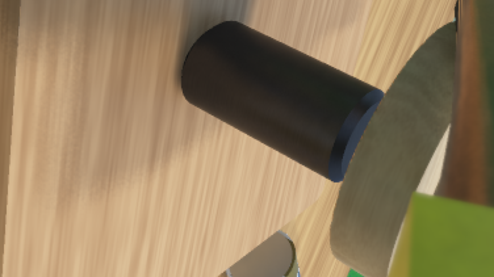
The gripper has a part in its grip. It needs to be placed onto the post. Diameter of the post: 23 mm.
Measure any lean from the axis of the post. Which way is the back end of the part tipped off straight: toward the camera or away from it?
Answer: The back end is tipped away from the camera.
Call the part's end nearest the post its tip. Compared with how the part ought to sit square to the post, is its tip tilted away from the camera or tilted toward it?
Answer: Toward it
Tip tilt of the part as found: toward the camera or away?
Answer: As found, the tip is tilted 1.8° toward the camera.
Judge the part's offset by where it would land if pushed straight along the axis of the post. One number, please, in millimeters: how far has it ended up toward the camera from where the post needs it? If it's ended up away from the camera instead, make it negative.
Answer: +13.9 mm
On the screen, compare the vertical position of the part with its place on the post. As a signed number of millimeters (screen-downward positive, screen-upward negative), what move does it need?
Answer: +4.0 mm
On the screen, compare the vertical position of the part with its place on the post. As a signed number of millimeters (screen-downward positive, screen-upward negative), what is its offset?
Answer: -4.0 mm
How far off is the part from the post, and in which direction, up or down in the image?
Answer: 4.0 mm up
